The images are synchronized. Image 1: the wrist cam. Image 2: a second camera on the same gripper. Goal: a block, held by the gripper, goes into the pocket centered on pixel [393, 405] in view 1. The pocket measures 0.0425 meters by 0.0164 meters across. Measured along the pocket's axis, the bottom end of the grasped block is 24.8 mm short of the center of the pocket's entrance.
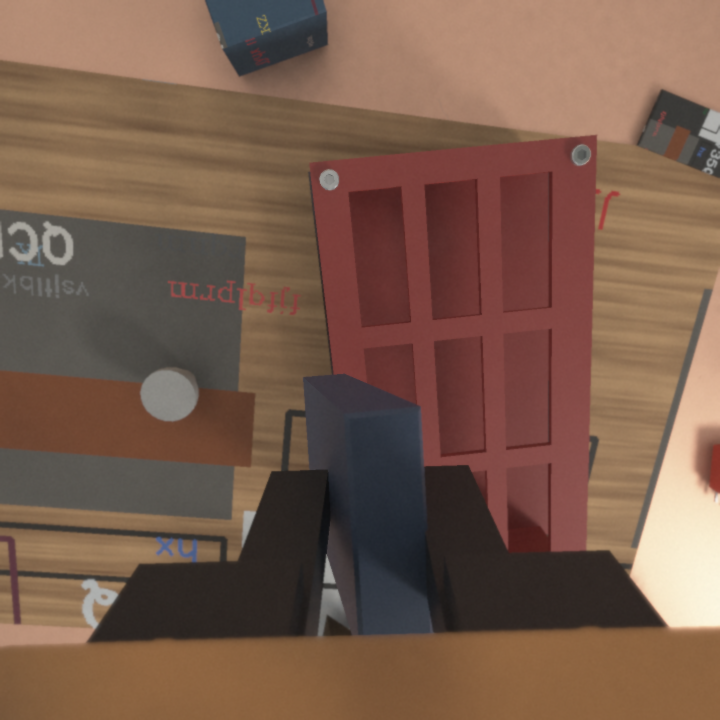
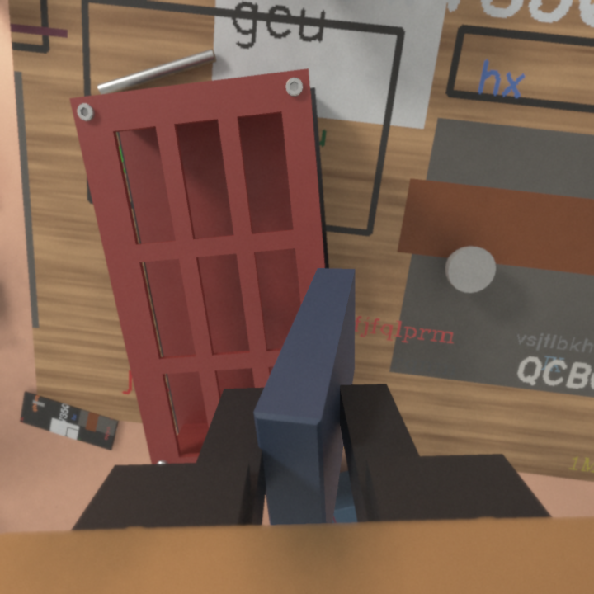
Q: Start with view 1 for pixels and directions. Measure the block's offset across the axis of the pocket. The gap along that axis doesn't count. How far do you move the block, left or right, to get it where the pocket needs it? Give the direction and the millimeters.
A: 22 mm right
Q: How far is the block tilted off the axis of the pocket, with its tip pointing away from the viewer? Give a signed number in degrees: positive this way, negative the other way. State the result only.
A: 10
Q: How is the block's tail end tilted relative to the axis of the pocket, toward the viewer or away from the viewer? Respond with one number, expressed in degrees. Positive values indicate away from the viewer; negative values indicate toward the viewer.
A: -10
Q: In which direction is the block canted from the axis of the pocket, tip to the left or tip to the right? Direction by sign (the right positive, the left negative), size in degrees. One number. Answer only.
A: -11
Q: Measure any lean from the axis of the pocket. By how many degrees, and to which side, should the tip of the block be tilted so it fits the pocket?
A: 11° to the right
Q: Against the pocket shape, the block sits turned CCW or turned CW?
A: CW
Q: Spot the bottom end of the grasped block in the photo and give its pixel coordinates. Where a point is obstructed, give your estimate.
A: (327, 440)
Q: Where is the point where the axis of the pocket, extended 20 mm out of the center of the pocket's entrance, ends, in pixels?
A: (400, 428)
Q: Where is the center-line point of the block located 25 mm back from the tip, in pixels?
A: (342, 462)
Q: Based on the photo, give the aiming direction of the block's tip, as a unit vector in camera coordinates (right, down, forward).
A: [-0.21, -0.05, 0.98]
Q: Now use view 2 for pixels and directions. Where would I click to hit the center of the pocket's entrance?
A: (280, 301)
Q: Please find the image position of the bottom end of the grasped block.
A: (337, 319)
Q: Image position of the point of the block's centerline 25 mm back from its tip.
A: (326, 362)
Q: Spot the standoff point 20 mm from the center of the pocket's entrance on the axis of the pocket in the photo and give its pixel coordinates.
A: (275, 317)
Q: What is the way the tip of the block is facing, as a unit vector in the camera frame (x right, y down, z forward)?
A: [0.21, -0.44, 0.87]
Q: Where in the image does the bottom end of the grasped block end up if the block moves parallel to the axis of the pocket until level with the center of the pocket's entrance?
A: (334, 299)
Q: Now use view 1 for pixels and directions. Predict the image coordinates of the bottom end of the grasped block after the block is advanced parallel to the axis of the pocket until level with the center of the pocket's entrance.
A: (329, 410)
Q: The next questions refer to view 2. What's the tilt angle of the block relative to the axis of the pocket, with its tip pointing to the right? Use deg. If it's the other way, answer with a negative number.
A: 8
